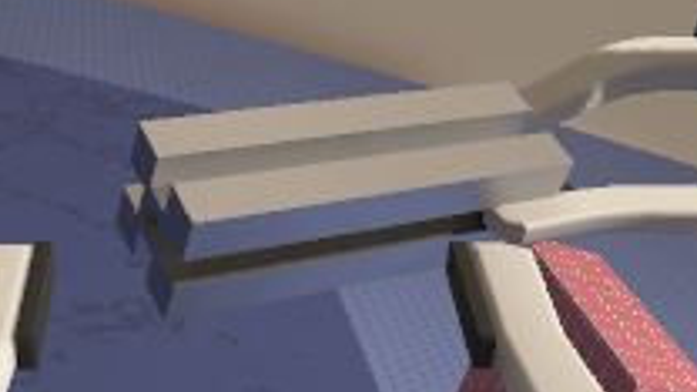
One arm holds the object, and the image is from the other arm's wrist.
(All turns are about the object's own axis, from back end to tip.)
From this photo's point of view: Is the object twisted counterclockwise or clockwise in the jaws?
Clockwise

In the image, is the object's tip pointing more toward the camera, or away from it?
Toward
